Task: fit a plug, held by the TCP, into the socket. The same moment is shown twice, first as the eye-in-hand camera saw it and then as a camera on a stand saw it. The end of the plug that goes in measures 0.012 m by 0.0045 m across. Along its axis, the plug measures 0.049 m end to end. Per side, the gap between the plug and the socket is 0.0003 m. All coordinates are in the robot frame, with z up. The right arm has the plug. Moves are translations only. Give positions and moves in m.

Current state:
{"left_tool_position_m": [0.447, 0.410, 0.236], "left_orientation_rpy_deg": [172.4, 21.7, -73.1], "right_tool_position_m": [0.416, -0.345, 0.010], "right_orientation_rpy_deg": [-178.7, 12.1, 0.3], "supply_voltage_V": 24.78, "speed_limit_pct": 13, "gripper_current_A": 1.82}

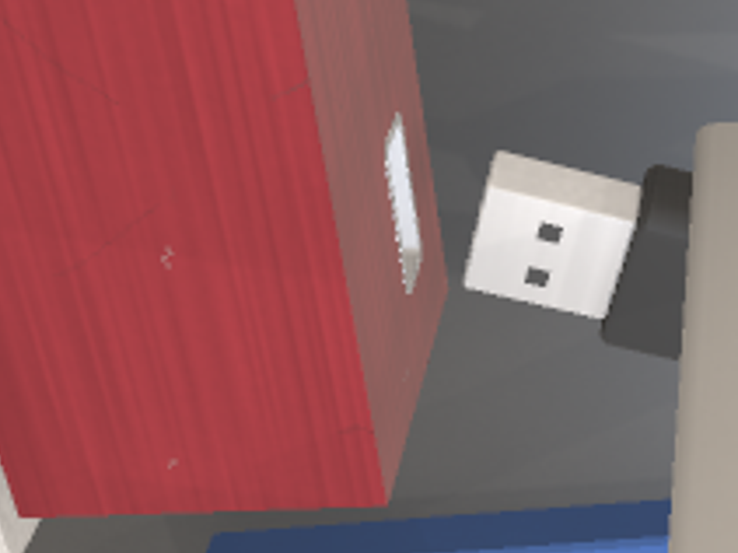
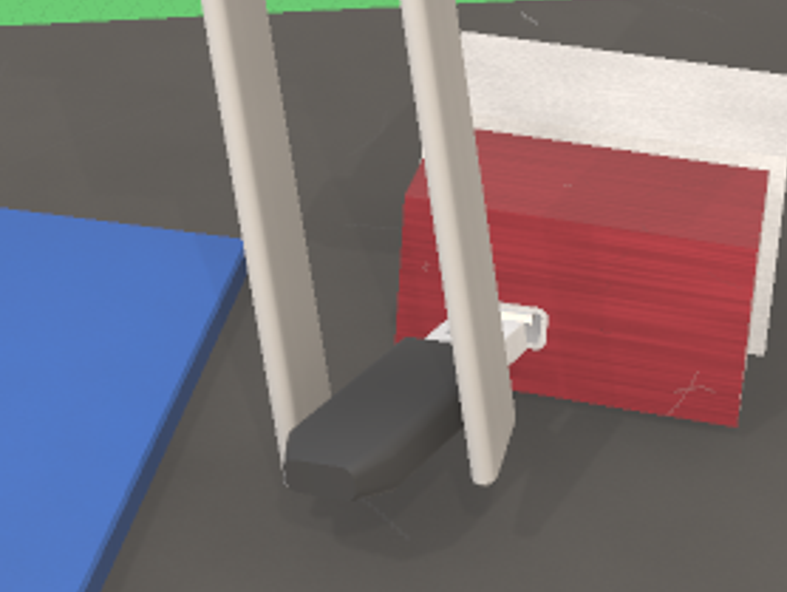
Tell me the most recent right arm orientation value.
[-178.7, 12.1, 0.3]
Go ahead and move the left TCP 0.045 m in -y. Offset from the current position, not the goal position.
[0.000, -0.045, 0.000]
